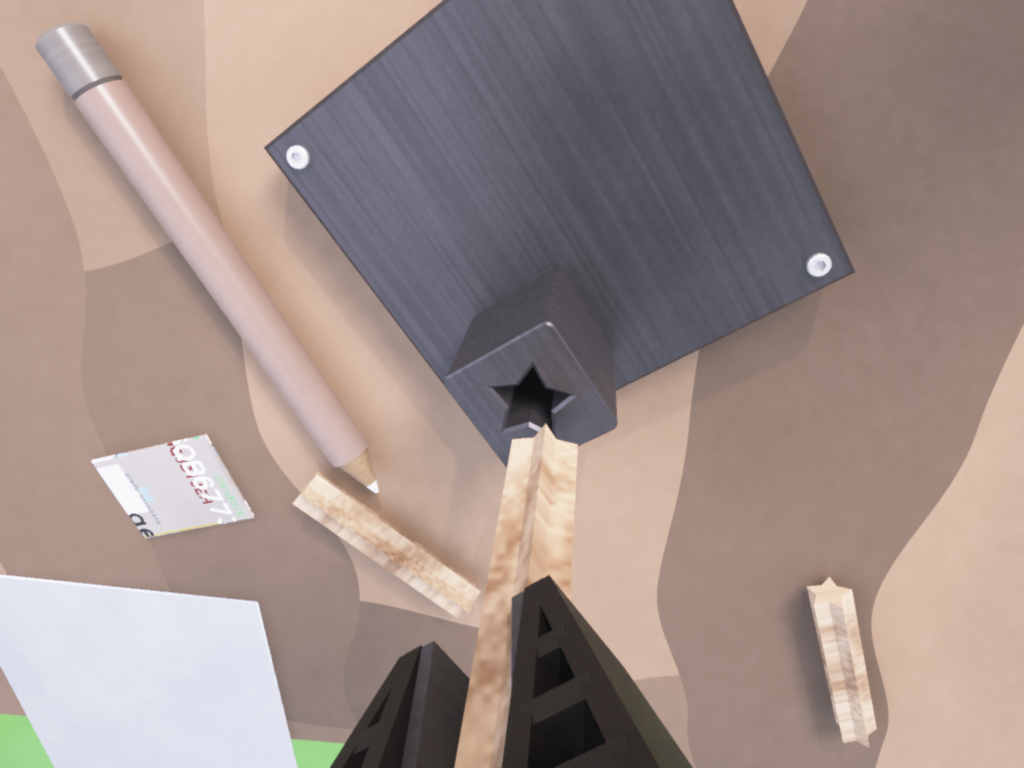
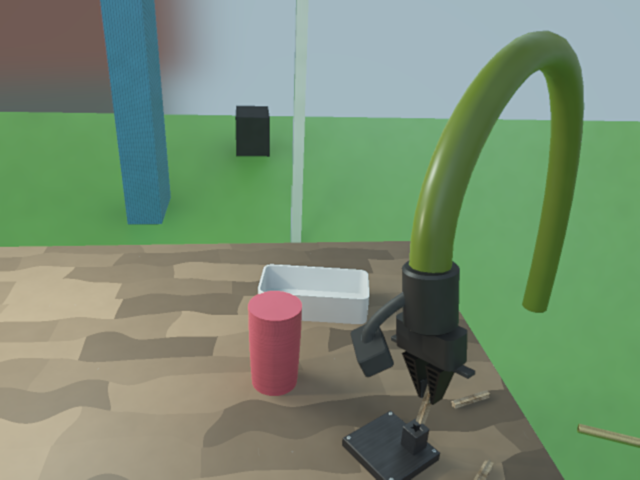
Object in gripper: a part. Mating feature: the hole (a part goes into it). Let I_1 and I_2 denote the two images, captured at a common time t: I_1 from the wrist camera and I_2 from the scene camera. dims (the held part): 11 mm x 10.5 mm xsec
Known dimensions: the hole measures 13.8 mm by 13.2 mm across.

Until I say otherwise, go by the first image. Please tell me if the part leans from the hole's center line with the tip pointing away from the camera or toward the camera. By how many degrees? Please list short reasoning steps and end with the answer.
Tip at [544, 450]
20 mm back along its center line: [534, 540]
If it were straight, that would be at [533, 527]
The difference has a component of 13.7 px away from the camera
At about 5.38 px/mm, that's 13.7 / 5.38 = 2.5 mm
Its tail end leans asin(2.5 / 20) = 7° that way, so its tip points toward the camera
Answer: toward, 7°
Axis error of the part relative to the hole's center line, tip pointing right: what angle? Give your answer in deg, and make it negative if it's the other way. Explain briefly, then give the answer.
Tip at [544, 450]
20 mm back along its center line: [534, 540]
If it were straight, that would be at [533, 527]
The difference has a component of 3.0 px right
At about 6.98 px/mm, that's 3.0 / 6.98 = 0.4 mm
Its tail end leans asin(0.4 / 20) = 1° that way, so its tip points left
Answer: -1
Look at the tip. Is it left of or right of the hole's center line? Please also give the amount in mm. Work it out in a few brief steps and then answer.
Tip at [544, 450], hole at [530, 404]
Gap along the axis ≈ 6.9 mm
Pushed straight in, it lands at [547, 428]
Its miss has a component of 21.0 px right
Scale that way ≈ 5.63 px/mm
Offset = 21.0 / 5.63 = 3.7 mm
Answer: right, 3.7 mm
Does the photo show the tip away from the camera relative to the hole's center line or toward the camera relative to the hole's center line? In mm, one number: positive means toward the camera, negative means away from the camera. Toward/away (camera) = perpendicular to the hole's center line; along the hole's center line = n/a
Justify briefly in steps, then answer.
The first image: tip at [544, 450], hole at [530, 404]
The second image: tip at [420, 421], hole at [416, 427]
Let g be the gap along the axis, d the offset away from the first image's camera, and s the offset to the right in the first image
s ≈ 3.7 mm
In the first image it looks 7.2 mm out along the axis: 0.5 g + 0.87 d - 0.03 s = 7.2
In the second image it looks 8.2 mm out along the axis: 0.72 g + 0.15 d + 0.68 s = 8.2
Solving: g = 7.0 mm, d = 4.4 mm
Answer: -4.4
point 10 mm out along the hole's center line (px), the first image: [524, 434]
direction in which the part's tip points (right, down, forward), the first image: [0.11, -0.57, 0.81]
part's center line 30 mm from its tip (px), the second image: [426, 402]
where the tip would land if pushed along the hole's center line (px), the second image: [419, 425]
